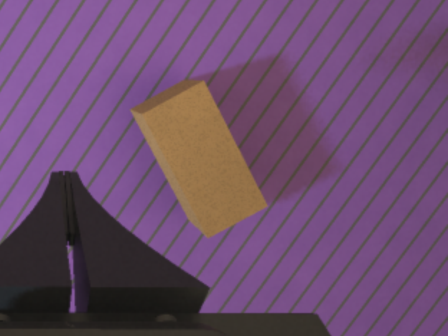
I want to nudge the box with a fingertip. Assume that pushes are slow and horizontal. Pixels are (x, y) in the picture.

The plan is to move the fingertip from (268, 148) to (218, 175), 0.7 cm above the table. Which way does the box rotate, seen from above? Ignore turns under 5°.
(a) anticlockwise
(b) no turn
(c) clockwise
c
